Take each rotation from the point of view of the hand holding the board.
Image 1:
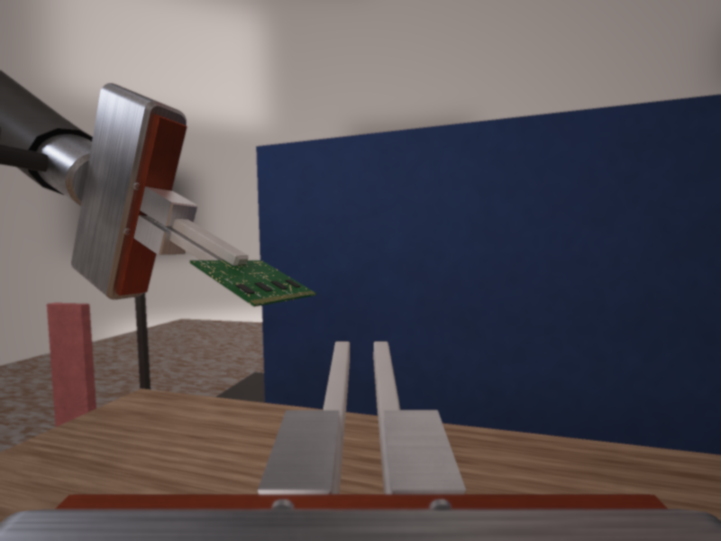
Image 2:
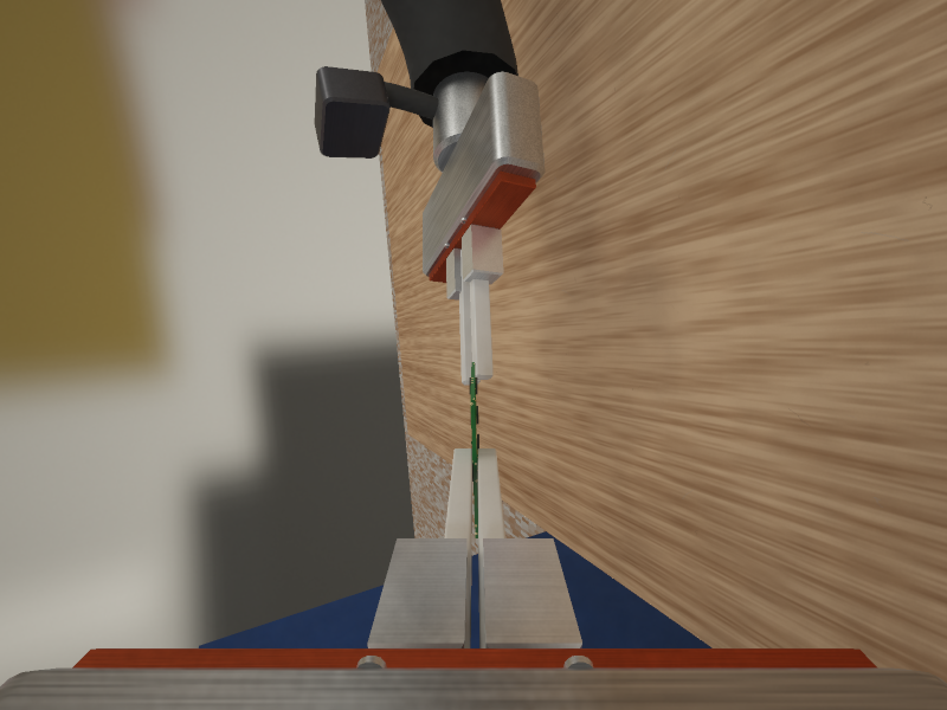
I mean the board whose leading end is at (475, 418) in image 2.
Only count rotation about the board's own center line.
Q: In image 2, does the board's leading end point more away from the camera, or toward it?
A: Away
